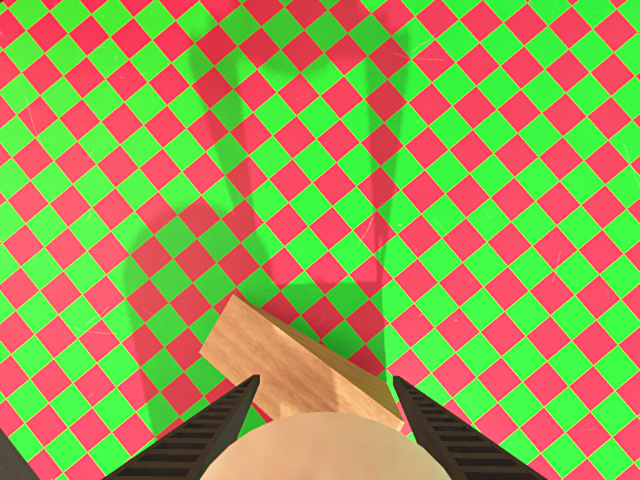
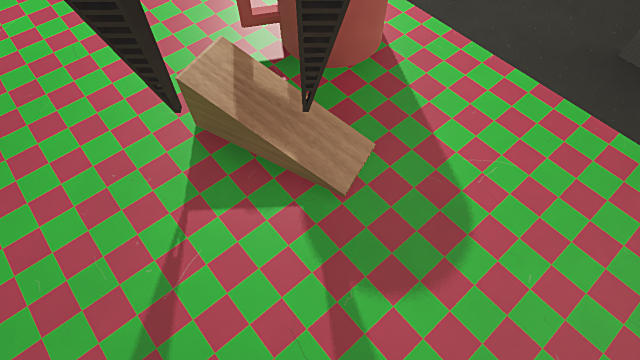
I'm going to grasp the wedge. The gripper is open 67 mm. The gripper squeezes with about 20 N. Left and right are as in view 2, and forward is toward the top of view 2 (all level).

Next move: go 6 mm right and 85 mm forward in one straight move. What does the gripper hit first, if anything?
The wedge
